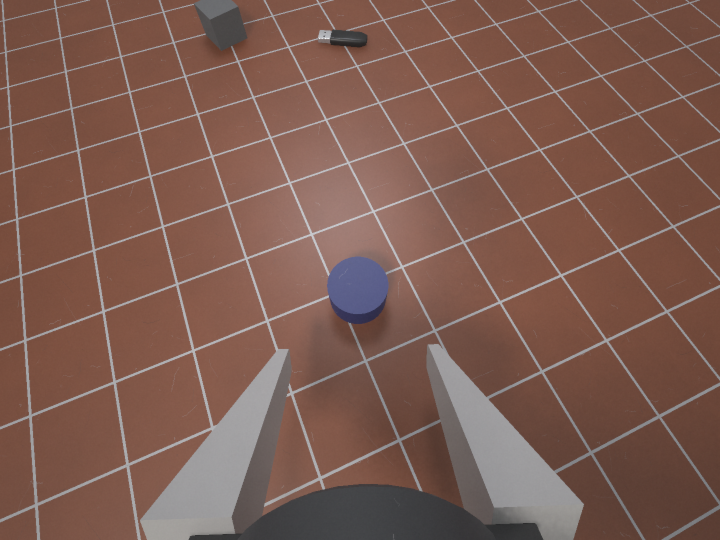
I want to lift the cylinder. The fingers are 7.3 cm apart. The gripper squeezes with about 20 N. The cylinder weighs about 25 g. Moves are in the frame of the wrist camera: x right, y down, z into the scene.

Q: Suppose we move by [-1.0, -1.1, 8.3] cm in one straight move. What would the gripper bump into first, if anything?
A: The table
